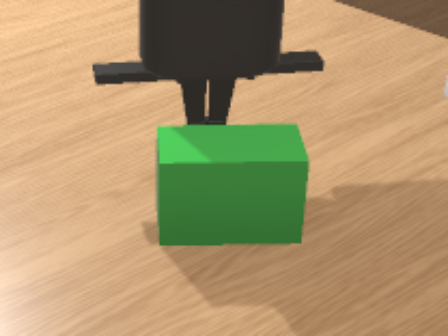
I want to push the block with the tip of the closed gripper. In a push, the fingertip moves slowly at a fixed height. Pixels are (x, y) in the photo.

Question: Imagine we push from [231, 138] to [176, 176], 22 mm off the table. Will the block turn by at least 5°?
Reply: Yes
